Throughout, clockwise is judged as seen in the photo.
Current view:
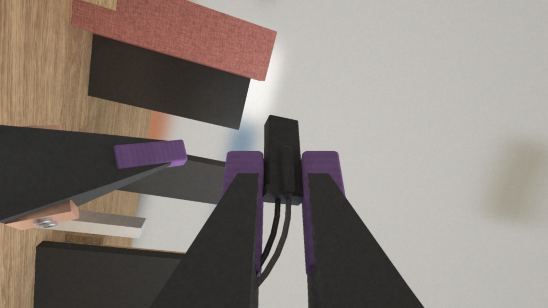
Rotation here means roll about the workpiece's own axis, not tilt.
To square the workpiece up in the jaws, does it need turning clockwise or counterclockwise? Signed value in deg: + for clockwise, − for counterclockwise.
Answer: -19.1
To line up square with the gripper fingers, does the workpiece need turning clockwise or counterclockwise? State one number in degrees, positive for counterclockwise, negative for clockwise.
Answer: 19.1
